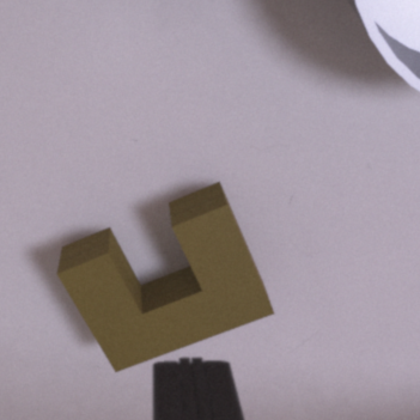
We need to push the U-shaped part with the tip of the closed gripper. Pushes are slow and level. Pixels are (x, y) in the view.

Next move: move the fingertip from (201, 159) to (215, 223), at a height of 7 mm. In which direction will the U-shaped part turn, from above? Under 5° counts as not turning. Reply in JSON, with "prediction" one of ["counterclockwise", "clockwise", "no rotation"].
{"prediction": "clockwise"}
